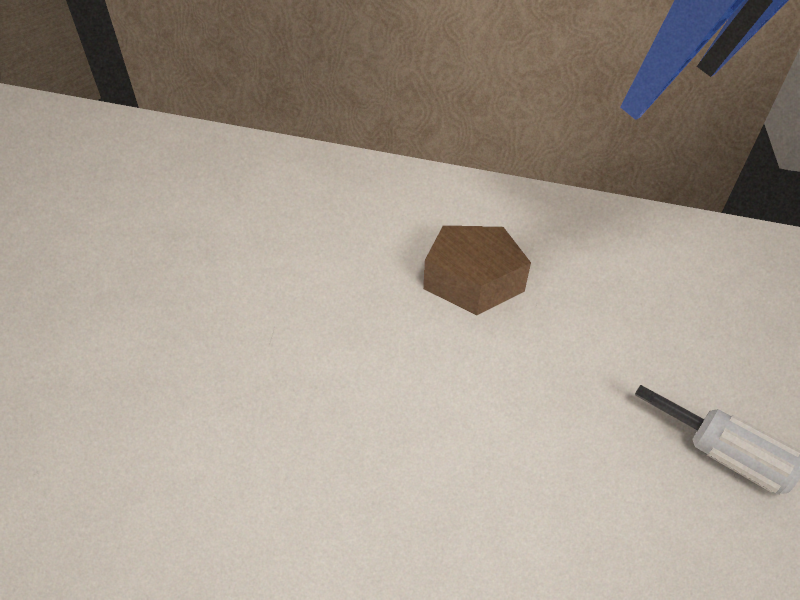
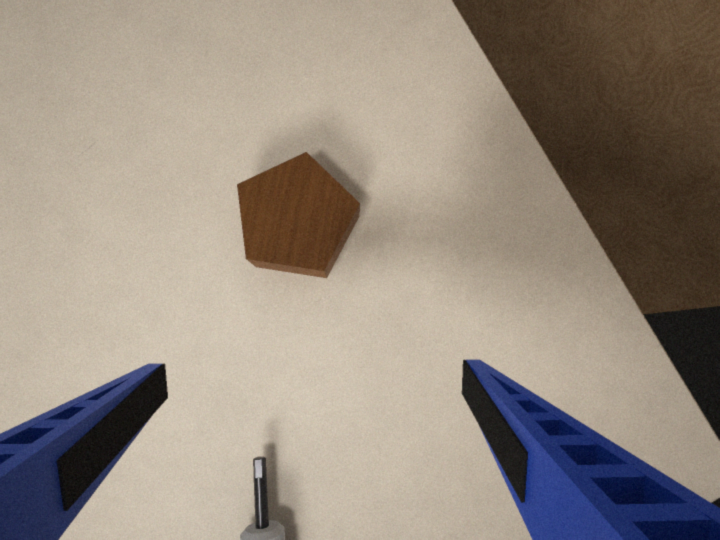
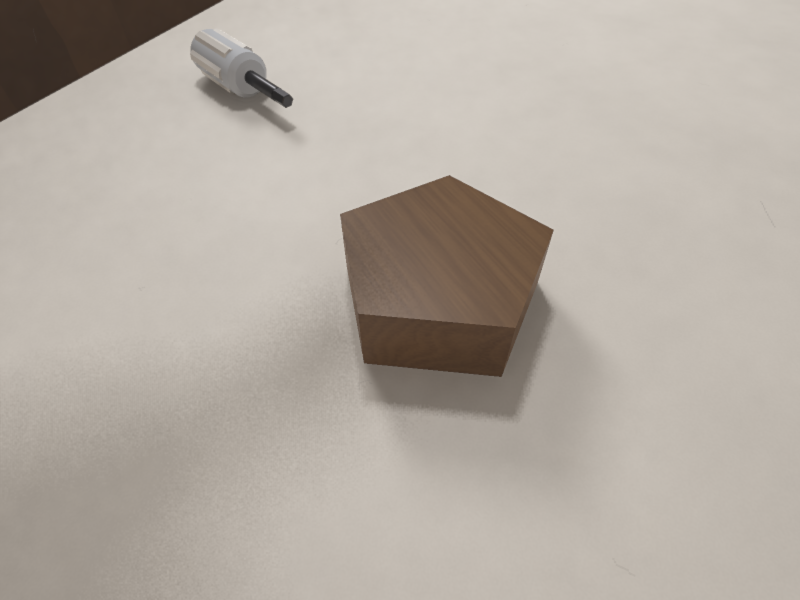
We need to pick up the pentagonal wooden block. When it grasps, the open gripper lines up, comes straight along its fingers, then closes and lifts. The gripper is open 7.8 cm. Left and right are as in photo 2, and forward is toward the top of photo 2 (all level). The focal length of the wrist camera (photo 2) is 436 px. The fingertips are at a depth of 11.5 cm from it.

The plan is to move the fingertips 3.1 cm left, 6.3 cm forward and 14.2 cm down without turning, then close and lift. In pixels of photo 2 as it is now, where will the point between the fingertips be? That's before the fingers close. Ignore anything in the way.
[285, 255]

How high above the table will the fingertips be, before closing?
2.2 cm

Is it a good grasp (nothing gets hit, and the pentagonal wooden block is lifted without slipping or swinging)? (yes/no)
yes

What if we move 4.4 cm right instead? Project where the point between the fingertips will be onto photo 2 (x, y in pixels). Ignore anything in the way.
[481, 378]

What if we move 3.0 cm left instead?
[202, 378]

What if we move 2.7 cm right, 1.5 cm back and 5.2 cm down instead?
[397, 409]

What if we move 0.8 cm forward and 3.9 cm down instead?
[325, 346]
